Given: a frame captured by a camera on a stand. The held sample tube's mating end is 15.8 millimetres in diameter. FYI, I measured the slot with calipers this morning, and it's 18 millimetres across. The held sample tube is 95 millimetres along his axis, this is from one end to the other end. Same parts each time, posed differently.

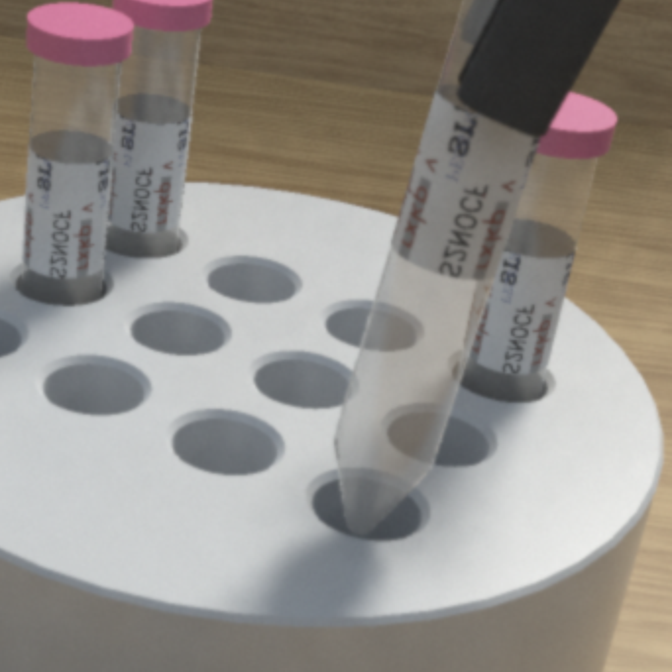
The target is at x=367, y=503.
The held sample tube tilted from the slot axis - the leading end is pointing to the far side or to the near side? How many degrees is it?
near side, 6 degrees

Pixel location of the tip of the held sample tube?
x=358, y=527

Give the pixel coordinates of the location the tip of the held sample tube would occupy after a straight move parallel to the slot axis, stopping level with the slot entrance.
x=358, y=530

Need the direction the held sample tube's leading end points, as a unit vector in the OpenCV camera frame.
[-0.22, 0.89, 0.41]

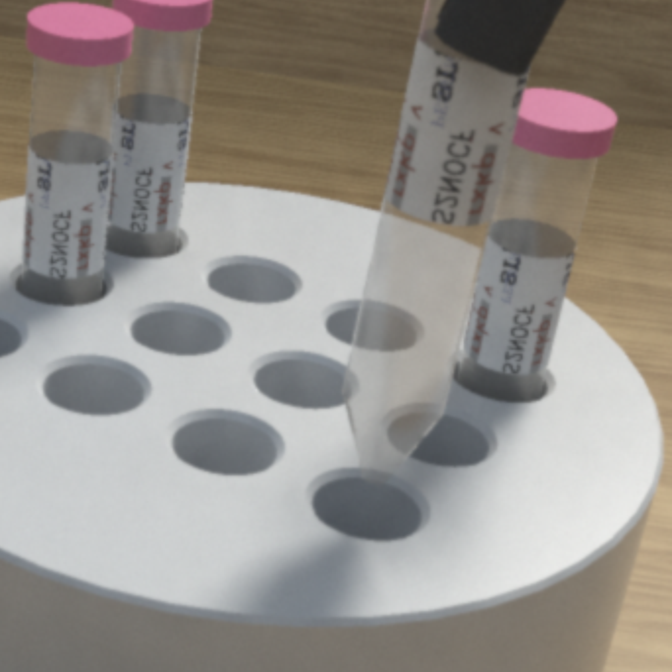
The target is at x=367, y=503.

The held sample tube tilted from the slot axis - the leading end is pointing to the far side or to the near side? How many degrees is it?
near side, 3 degrees

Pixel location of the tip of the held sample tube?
x=374, y=477

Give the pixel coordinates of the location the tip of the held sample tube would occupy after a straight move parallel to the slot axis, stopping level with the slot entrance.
x=367, y=517

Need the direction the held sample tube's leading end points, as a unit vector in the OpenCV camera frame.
[-0.15, 0.88, 0.45]

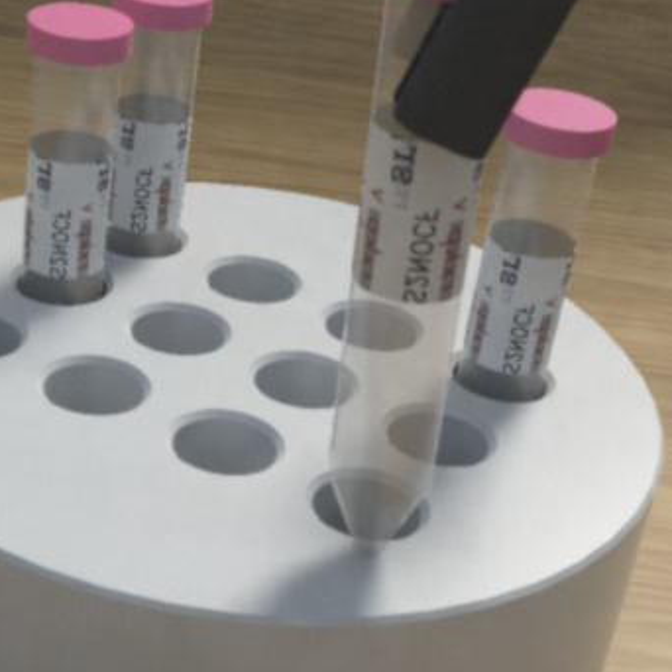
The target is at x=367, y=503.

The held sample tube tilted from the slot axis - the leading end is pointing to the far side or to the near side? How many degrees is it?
0 degrees

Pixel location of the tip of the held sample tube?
x=368, y=548

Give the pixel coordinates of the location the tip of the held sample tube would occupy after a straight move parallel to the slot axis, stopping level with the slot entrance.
x=368, y=550

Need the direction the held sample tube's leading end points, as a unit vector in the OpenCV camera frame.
[-0.07, 0.87, 0.48]

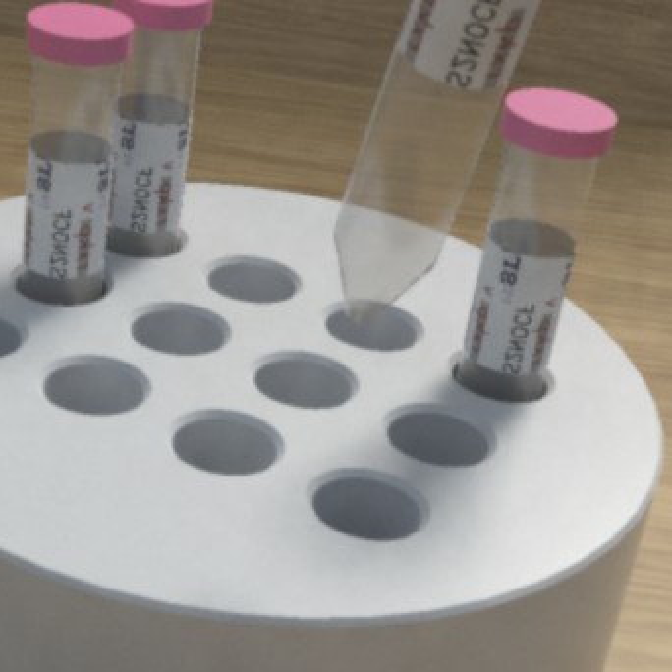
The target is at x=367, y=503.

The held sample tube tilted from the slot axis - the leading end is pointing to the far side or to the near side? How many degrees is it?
far side, 11 degrees

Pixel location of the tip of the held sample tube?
x=359, y=314

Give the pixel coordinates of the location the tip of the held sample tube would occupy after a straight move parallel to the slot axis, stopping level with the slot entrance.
x=328, y=495

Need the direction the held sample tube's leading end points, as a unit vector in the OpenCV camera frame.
[-0.21, 0.73, 0.65]

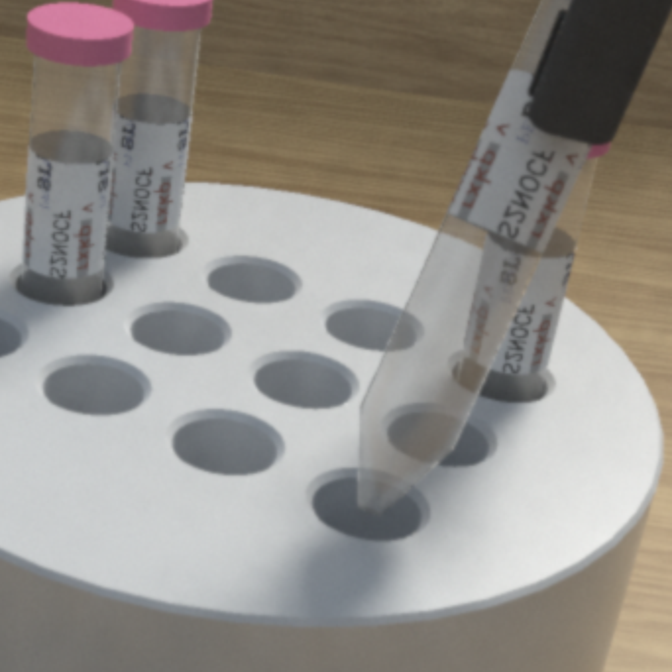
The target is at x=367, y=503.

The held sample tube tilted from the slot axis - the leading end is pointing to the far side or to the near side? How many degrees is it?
near side, 25 degrees

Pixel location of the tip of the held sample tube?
x=368, y=510

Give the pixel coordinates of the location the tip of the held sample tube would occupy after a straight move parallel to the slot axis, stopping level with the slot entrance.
x=364, y=531

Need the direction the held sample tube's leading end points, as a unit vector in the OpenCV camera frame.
[-0.40, 0.91, 0.11]

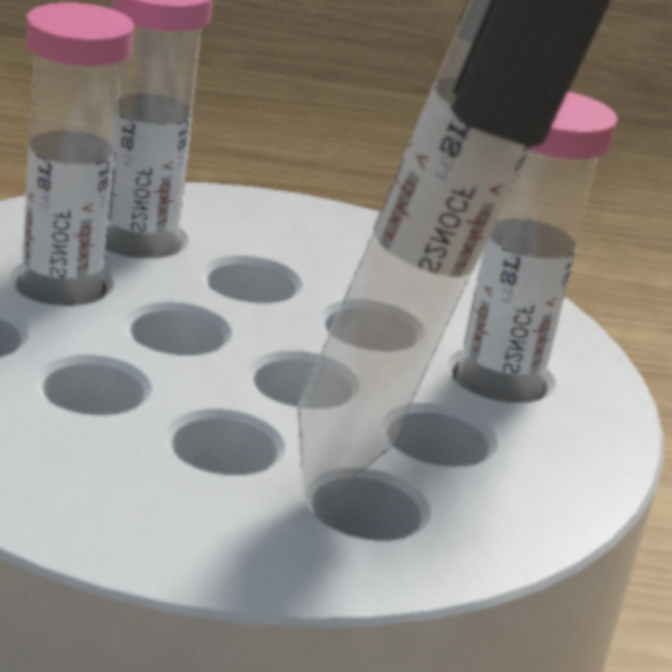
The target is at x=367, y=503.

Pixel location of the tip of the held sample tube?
x=314, y=495

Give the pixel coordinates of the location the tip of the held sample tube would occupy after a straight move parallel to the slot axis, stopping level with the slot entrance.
x=312, y=503

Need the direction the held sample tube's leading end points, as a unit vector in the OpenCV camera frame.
[-0.31, 0.82, 0.49]
